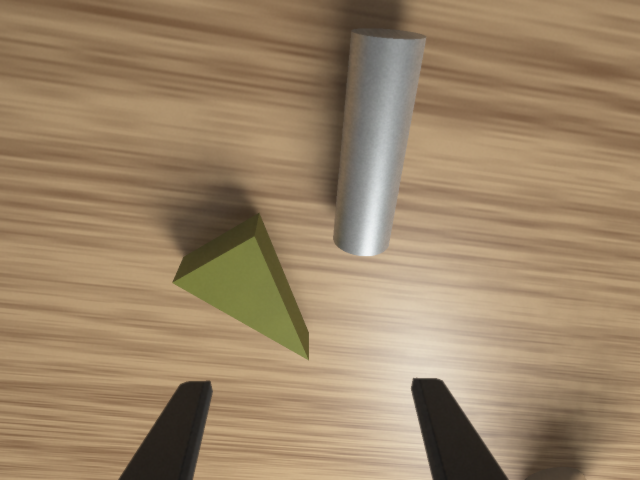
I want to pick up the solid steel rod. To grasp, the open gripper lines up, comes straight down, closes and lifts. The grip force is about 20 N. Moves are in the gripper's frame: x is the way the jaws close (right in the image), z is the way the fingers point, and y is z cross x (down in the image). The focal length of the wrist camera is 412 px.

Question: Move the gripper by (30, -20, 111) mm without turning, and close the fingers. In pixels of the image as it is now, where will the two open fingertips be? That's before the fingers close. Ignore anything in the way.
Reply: (310, 170) and (430, 170)

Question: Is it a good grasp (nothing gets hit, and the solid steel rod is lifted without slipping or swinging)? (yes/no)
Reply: yes
